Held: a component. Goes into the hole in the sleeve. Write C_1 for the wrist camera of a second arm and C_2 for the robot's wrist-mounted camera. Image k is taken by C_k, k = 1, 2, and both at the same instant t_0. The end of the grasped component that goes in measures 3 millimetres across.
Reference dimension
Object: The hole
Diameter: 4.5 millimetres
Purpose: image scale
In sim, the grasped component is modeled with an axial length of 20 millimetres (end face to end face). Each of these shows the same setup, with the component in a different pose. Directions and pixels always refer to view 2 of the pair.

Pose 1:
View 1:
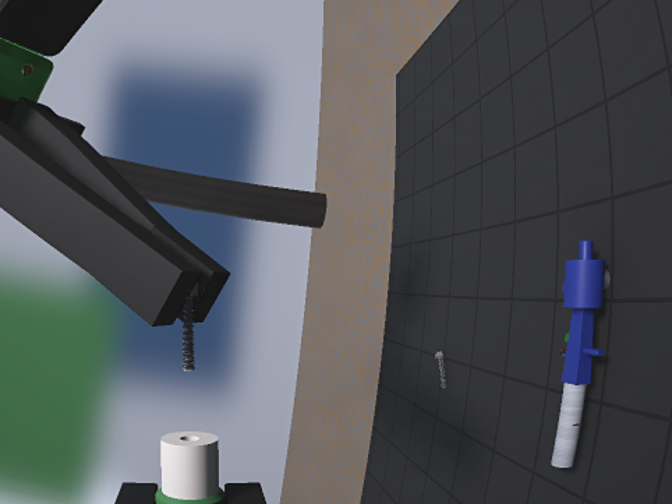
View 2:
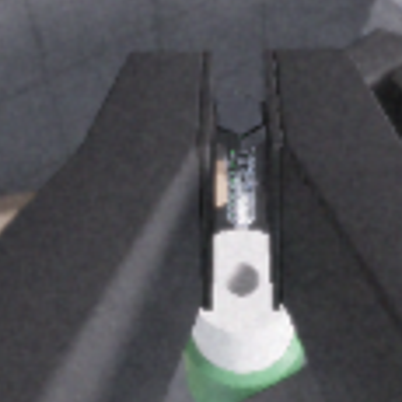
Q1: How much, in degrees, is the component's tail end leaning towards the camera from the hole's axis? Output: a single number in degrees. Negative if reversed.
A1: 0
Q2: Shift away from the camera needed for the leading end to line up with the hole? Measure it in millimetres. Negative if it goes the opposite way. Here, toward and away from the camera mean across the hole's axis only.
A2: 0.0
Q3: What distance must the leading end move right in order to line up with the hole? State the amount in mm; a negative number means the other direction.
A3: 0.0
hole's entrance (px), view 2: (241, 279)
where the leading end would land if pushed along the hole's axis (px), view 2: (241, 279)

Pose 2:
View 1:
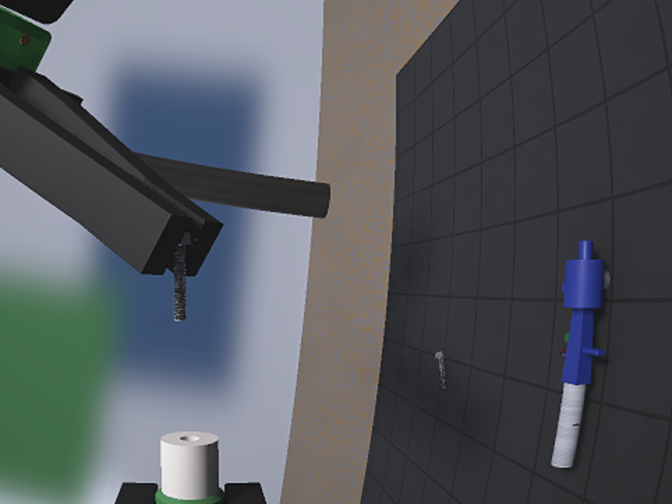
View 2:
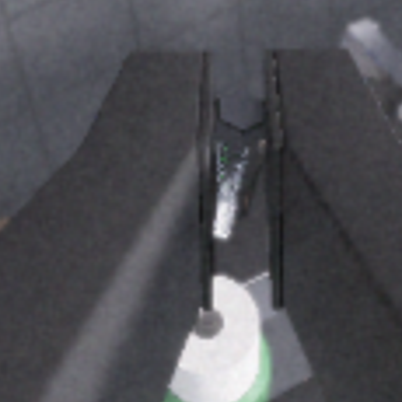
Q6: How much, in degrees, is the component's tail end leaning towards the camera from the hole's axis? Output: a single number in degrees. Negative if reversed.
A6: -5
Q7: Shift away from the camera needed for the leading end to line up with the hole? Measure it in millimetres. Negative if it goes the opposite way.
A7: 0.9
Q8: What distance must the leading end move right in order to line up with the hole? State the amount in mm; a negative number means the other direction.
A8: -2.0
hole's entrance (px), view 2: (206, 322)
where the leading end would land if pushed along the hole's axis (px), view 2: (222, 328)

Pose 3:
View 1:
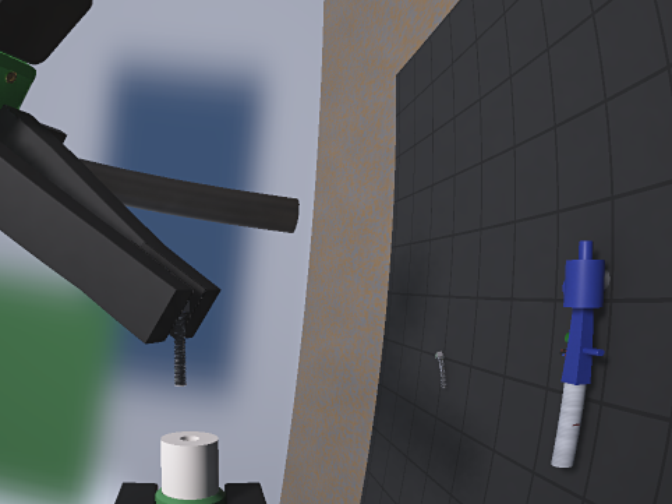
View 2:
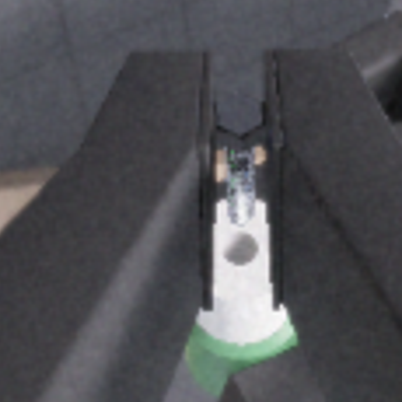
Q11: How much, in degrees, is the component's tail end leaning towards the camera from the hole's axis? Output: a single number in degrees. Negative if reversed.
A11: 0
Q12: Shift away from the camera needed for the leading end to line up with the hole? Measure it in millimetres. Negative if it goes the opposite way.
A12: 2.2
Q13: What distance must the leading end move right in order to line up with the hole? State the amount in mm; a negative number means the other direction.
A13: -0.2
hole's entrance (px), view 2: (240, 248)
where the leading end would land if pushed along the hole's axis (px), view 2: (241, 265)

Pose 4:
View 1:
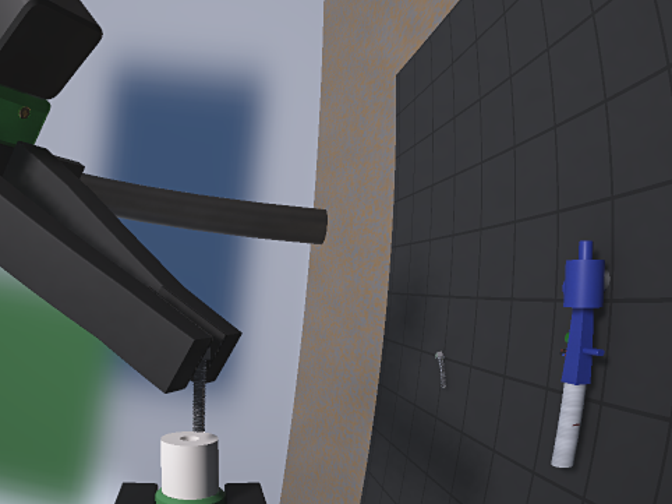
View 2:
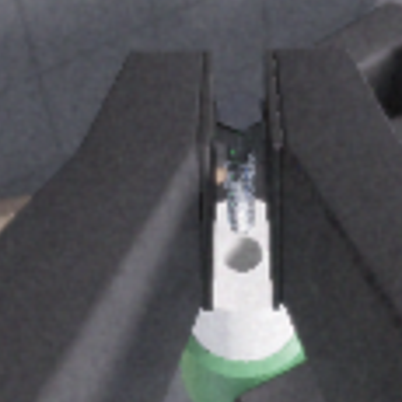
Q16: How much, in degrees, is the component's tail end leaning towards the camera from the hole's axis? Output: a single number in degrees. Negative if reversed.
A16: -2
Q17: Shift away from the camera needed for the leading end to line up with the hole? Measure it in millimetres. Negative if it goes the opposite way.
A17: -2.4
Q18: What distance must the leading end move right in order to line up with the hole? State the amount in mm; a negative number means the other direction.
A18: 0.1
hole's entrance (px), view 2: (242, 253)
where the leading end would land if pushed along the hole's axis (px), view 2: (241, 233)

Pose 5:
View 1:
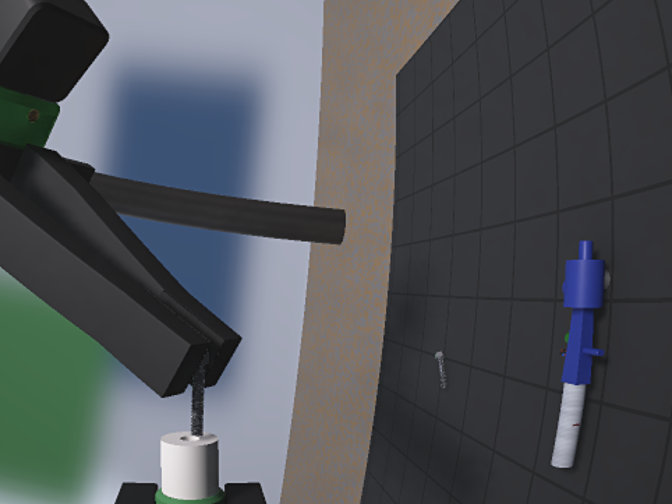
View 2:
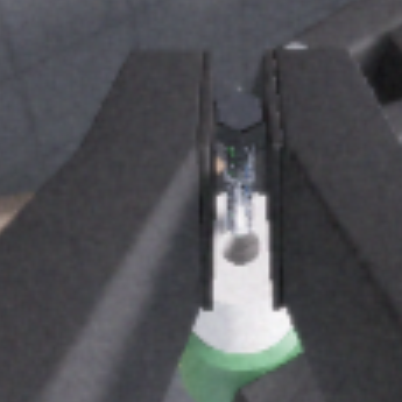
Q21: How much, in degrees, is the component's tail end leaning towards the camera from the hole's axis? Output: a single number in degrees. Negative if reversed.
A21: -3
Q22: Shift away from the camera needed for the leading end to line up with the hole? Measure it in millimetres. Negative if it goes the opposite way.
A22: -2.0
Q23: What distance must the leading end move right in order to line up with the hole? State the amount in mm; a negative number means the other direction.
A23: 0.1
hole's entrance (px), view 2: (240, 246)
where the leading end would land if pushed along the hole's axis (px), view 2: (238, 229)
